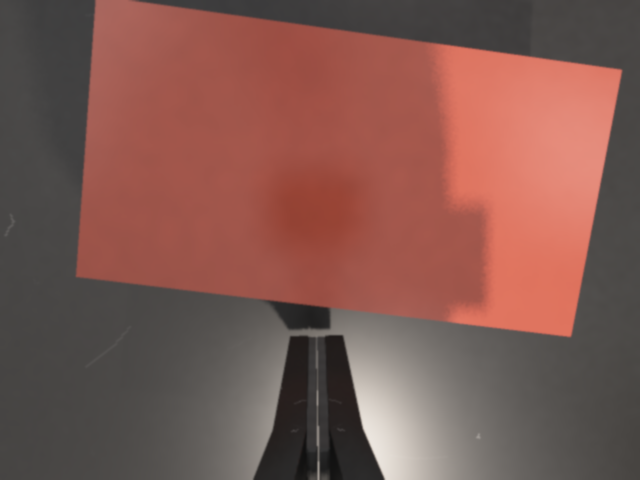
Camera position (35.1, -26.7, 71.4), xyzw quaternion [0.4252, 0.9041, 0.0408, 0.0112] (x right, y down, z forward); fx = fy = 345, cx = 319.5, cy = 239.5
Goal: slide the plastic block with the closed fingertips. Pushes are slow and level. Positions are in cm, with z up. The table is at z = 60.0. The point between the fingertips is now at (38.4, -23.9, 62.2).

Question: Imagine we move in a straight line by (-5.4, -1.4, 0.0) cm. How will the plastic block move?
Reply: It slides, and turns counterclockwise by about 30° (seen from above).

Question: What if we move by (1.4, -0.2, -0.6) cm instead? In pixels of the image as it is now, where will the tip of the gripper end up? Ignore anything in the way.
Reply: (282, 388)

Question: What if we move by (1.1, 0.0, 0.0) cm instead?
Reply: (291, 397)

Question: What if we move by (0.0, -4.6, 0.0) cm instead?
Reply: (184, 262)
